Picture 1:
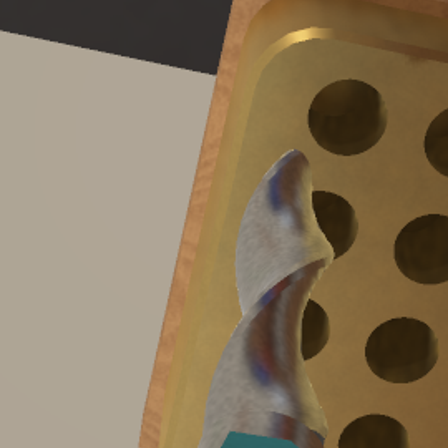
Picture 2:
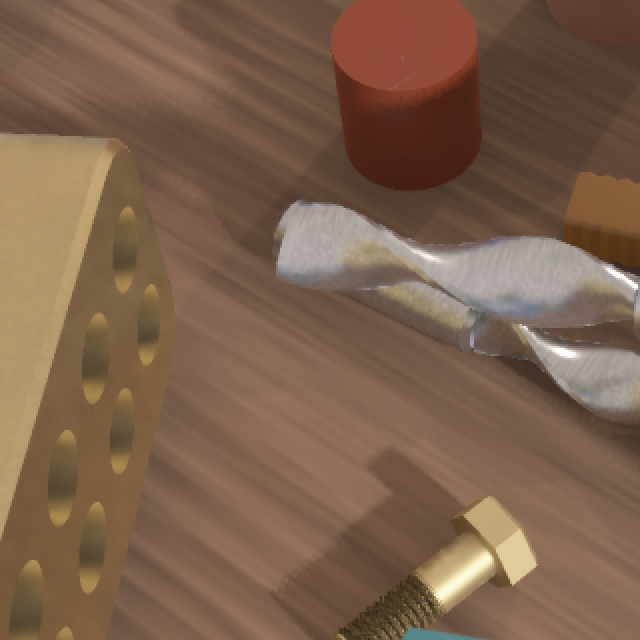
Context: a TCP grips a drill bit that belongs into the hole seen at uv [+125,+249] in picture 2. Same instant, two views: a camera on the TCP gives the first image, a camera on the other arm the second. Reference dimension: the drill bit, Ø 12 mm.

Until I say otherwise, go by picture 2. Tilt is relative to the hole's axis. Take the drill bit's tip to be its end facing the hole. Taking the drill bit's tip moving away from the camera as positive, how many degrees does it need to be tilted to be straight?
-10°
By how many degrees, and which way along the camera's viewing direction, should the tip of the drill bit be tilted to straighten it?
10° toward the camera
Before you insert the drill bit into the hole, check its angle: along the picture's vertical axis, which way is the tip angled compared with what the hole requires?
Up
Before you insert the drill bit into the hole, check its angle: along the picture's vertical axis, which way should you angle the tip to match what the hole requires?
Down
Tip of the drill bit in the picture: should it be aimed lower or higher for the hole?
lower
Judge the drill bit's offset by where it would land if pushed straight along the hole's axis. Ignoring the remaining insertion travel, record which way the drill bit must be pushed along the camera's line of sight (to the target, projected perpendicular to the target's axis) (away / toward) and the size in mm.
Away, 10 mm
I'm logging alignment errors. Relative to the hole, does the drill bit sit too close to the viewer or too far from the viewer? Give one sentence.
It sits too close to the viewer.
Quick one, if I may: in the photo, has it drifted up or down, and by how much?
Up, 2 mm
